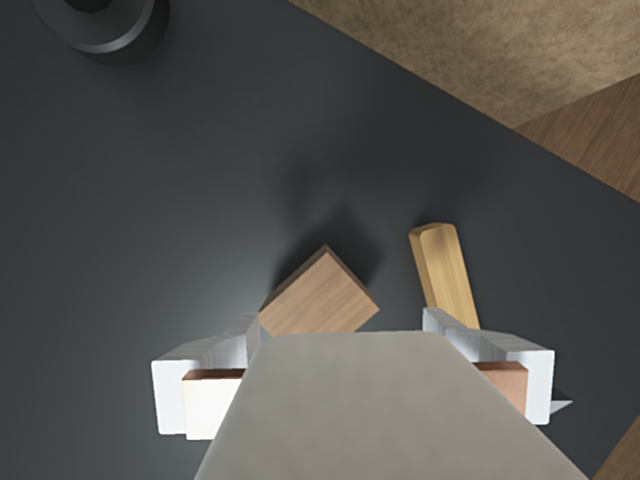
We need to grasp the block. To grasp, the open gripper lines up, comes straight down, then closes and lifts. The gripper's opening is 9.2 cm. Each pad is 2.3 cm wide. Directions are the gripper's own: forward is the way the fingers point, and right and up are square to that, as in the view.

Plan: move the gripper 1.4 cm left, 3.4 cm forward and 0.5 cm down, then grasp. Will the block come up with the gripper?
Yes

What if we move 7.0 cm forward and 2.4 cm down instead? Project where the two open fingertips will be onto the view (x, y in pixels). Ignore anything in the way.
(281, 318) and (388, 315)

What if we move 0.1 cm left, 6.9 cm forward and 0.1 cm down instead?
(278, 292) and (386, 289)

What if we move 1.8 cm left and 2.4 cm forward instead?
(241, 314) and (380, 310)

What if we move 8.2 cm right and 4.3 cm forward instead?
(384, 299) and (509, 296)

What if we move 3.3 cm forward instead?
(271, 308) and (403, 304)

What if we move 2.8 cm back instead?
(244, 360) and (448, 355)

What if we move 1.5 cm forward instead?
(265, 319) and (412, 315)
